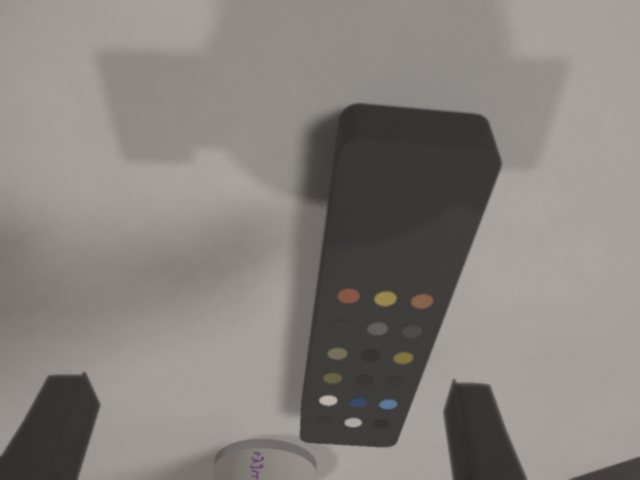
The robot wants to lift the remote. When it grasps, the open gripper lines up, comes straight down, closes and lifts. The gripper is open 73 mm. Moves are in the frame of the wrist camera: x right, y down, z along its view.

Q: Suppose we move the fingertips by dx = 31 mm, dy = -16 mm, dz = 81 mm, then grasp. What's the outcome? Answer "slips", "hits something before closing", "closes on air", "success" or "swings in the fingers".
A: success

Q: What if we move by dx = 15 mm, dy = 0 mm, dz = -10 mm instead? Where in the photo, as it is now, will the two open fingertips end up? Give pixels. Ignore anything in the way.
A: (151, 401) and (535, 409)

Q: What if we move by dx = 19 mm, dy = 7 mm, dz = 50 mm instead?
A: (223, 371) and (476, 377)

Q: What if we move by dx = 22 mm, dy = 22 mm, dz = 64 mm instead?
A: (240, 409) and (473, 414)

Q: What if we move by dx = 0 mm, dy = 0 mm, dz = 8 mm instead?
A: (107, 379) and (439, 386)

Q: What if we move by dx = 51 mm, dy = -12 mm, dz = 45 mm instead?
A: (336, 307) and (596, 312)
